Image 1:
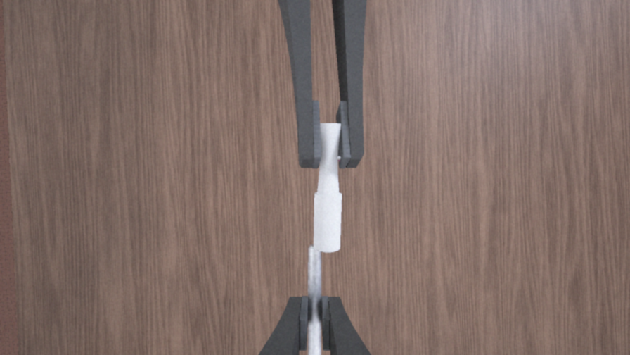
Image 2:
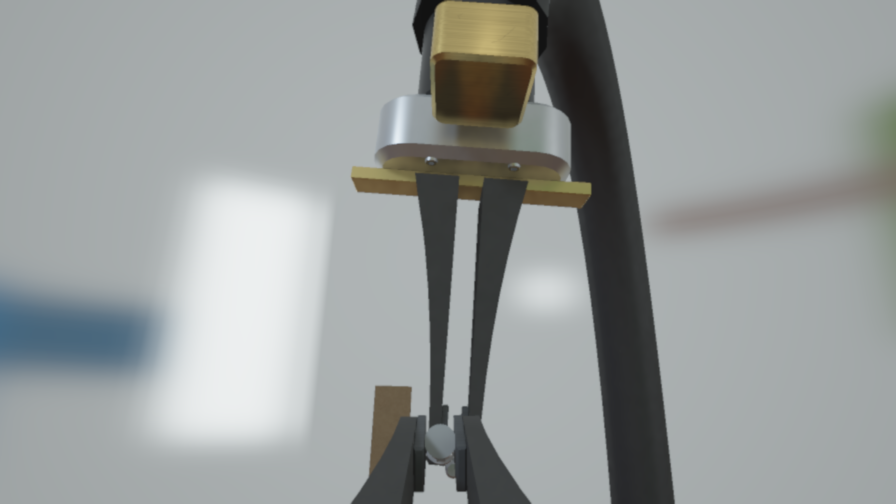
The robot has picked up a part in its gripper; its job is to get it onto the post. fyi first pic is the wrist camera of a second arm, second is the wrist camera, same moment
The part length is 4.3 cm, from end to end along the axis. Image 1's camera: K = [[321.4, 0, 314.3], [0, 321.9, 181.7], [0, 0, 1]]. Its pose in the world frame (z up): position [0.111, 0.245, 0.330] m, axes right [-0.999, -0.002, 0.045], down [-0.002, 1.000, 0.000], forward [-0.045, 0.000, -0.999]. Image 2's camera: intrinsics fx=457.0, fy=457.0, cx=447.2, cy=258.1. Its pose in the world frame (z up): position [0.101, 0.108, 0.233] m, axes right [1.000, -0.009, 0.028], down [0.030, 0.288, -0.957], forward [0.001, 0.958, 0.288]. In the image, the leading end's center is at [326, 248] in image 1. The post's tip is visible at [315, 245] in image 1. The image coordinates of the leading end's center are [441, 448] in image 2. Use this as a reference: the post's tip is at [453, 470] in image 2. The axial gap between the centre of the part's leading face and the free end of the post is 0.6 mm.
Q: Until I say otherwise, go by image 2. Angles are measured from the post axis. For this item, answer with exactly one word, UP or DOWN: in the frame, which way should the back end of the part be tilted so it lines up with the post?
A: DOWN
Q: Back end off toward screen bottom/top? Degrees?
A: Toward screen top, 5°
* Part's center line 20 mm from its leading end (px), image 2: [441, 445]
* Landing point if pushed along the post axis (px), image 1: [326, 249]
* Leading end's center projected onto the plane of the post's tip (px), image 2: [441, 448]
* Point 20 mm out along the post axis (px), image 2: [454, 477]
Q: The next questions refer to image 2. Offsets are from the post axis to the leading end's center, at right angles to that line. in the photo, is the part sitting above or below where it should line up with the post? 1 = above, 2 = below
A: 1
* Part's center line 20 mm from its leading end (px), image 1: [328, 192]
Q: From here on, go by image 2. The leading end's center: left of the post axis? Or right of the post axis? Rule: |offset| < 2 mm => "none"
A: Left
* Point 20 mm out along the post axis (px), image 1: [315, 192]
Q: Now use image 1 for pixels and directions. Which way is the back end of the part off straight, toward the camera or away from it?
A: Toward the camera, by 5°.
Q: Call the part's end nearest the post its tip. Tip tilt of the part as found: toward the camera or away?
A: As found, the tip is tilted 5° away from the camera.
